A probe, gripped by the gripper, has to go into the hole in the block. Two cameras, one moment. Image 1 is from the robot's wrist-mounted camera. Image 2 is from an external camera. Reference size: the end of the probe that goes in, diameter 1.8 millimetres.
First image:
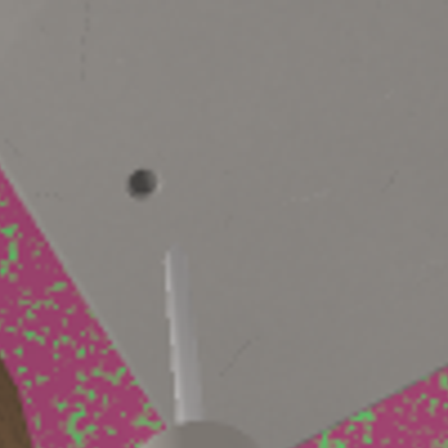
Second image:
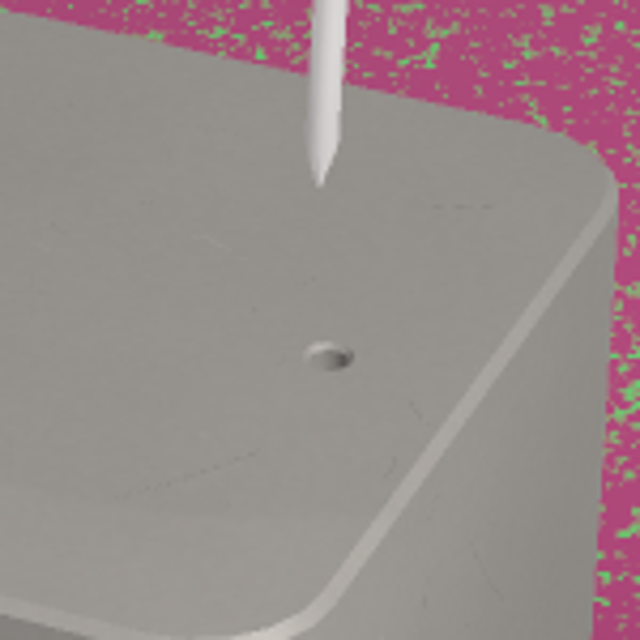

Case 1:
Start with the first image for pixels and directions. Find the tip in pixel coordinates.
x=174, y=243
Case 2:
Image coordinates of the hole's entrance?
x=144, y=184
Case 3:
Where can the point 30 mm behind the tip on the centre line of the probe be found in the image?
x=192, y=444
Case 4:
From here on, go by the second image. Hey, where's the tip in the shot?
x=318, y=185
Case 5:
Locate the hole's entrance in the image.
x=328, y=356
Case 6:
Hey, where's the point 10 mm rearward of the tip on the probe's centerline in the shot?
x=328, y=29
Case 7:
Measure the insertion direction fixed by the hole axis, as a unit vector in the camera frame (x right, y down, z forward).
[-0.01, 0.74, 0.67]
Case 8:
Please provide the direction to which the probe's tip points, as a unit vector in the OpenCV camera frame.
[-0.05, 0.70, 0.71]
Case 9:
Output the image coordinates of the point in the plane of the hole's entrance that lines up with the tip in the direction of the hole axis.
x=317, y=346
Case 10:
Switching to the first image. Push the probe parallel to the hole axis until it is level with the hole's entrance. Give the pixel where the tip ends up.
x=159, y=184
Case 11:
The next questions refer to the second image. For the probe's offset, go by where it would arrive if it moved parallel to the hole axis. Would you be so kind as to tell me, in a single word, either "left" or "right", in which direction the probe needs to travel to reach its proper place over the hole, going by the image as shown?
right
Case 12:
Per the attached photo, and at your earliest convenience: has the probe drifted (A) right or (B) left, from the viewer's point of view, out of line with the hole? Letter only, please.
B
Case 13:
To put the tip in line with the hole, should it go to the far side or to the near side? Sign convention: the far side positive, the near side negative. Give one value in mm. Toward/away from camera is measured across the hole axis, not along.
-1
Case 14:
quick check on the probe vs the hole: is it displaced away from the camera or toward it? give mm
away from the camera, 1 mm
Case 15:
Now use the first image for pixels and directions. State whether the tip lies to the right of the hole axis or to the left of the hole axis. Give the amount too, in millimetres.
right, 1 mm
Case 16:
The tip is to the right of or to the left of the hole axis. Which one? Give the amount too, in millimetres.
right, 1 mm
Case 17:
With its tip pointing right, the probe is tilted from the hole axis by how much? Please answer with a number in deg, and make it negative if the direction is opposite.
+4
